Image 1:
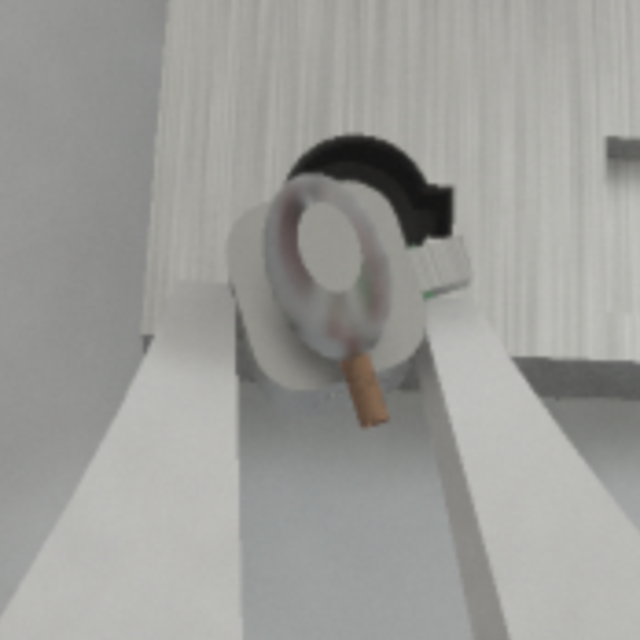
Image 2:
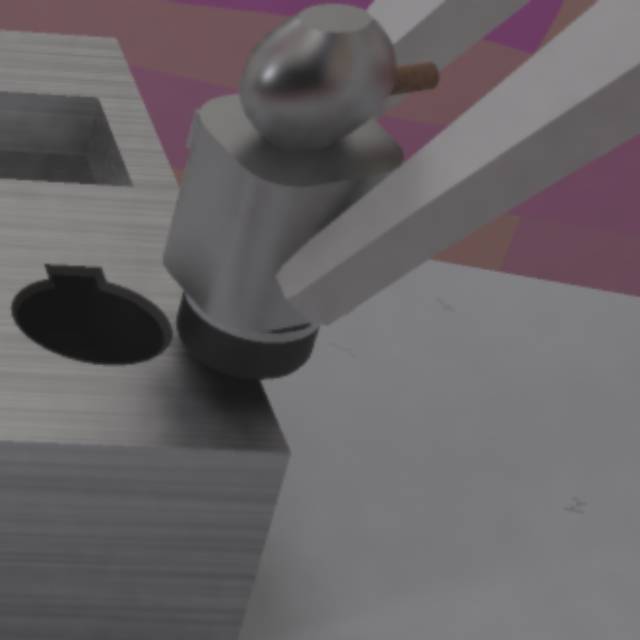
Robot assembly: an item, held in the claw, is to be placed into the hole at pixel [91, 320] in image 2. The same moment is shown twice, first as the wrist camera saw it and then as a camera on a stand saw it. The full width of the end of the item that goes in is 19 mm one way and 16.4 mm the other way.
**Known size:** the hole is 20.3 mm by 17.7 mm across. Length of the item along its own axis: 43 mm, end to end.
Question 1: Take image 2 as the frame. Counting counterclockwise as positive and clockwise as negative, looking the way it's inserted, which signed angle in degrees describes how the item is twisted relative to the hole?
20°
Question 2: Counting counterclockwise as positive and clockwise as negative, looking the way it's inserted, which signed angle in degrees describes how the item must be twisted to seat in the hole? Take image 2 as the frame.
-20°
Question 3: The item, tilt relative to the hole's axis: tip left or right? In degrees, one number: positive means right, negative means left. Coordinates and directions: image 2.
-1
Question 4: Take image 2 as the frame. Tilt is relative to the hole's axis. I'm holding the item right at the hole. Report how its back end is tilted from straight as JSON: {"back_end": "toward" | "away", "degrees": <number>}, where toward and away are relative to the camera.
{"back_end": "toward", "degrees": 4}
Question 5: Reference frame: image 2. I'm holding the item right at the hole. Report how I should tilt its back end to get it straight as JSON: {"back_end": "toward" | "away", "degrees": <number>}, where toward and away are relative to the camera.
{"back_end": "away", "degrees": 4}
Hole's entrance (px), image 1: (357, 206)
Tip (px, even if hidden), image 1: (320, 338)
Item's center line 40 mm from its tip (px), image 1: (328, 254)
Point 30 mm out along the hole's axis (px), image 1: (389, 128)
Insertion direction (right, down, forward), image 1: [-0.04, 0.31, 0.95]
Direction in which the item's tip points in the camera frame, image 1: [0.03, 0.32, 0.95]
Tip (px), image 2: (242, 339)
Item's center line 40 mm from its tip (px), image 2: (328, 40)
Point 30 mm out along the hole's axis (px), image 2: (143, 90)
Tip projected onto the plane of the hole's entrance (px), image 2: (240, 346)
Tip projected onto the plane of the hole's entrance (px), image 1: (319, 340)
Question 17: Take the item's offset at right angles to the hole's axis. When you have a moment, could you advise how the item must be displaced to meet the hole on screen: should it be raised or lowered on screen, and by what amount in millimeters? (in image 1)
Raised, 17.1 mm
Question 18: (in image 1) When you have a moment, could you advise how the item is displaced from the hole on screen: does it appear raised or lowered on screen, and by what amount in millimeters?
Lowered, 17.1 mm
